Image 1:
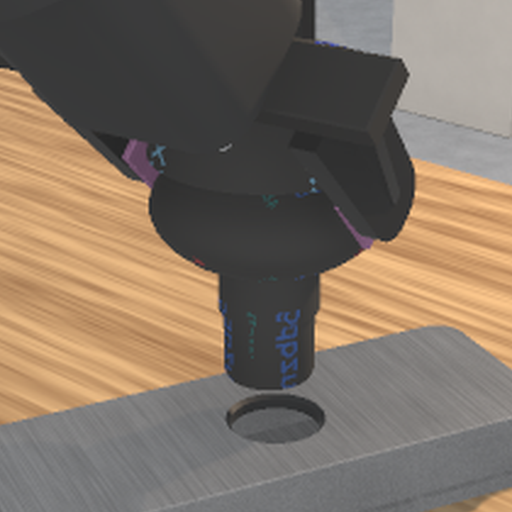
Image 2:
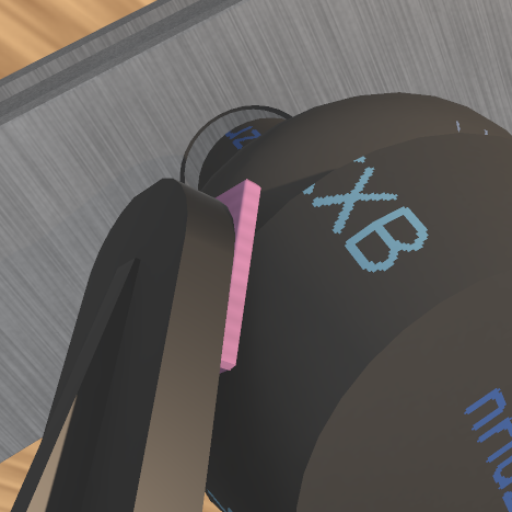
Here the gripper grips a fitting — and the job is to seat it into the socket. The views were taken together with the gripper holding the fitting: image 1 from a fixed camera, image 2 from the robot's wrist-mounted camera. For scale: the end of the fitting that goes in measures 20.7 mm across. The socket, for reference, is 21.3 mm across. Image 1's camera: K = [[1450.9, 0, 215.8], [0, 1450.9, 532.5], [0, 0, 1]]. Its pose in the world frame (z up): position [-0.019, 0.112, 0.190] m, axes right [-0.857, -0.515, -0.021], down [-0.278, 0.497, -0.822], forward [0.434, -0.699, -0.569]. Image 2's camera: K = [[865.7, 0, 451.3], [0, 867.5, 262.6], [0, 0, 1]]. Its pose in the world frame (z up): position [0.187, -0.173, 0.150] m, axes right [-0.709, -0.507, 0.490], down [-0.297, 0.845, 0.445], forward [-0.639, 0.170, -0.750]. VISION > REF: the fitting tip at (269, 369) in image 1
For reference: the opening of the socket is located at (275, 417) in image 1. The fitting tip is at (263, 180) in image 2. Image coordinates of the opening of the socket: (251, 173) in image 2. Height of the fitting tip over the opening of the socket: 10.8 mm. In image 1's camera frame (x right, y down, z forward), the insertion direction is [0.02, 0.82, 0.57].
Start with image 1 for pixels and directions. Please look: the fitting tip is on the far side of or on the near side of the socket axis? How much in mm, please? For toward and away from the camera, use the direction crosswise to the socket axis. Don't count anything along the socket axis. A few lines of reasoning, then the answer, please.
Image 1: tip at (269, 369), socket at (275, 417)
Image 2: tip at (263, 180), socket at (251, 173)
Let g be the gap along the axis, d the offset away from image 1's camera, and s the offset to the right in image 1
s ≈ -1.5 mm
In image 1 it looks 11.0 mm out along the axis: 0.86 g + 0.5 d = 11.0
In image 2 it looks 2.0 mm out along the axis: 0.47 g - 0.71 d + 0.53 s = 2.0
Solving: g = 10.9 mm, d = 3.3 mm
=> 3.3 mm to the far side
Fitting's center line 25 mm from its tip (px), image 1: (269, 269)
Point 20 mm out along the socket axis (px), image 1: (275, 340)
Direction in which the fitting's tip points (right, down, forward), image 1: [0.02, 0.82, 0.57]
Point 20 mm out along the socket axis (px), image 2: (293, 222)
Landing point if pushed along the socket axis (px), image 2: (242, 155)
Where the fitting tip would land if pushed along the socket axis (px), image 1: (269, 410)
